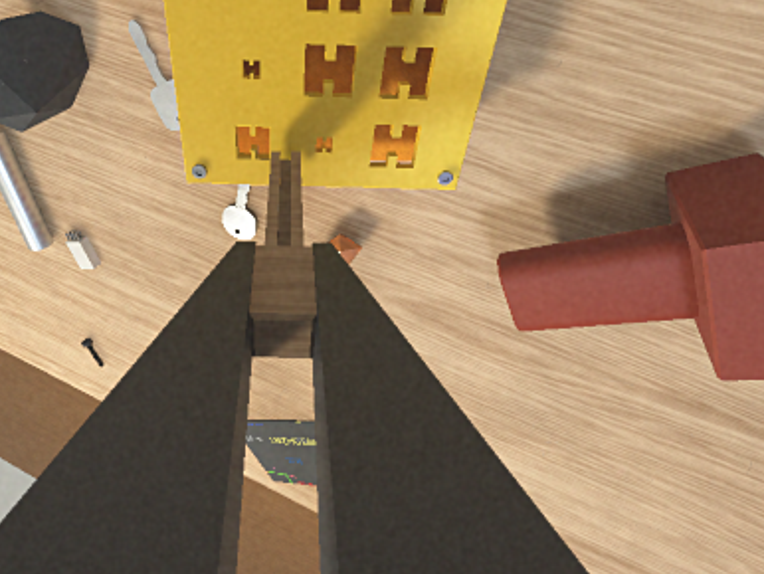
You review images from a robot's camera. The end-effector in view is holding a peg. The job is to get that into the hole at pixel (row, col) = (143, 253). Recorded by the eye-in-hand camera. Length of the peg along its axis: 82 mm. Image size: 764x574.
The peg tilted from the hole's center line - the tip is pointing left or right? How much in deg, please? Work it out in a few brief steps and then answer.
Tip at (285,164)
50 mm back along its center line: (284,249)
If it were straight, that would be at (281,246)
The difference has a component of 2.7 px right
At about 3.68 px/mm, that's 2.7 / 3.68 = 0.7 mm
Its rear end leans asin(0.7 / 50) = 1° that way, so its tip points left
=> Left, 1°

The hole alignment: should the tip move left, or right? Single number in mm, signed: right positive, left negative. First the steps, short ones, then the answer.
Tip at (285,164), hole at (253,143)
Gap along the axis ≈ 3.5 mm
Pushed straight in, it lands at (285,159)
Its miss has a component of 33.9 px right
Scale that way ≈ 2.79 px/mm
Offset = 33.9 / 2.79 = 12.2 mm
=> -12.2

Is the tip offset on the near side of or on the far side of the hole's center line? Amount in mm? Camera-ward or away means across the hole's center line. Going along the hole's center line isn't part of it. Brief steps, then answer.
Tip at (285,164), hole at (253,143)
Gap along the axis ≈ 3.5 mm
Pushed straight in, it lands at (285,159)
Its miss has a component of 12.3 px to the far side
Scale that way ≈ 2.59 px/mm
Offset = 12.3 / 2.59 = 4.7 mm
=> Far side, 4.7 mm
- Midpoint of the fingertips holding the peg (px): (283,262)
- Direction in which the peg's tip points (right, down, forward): [0.00, -0.62, 0.78]
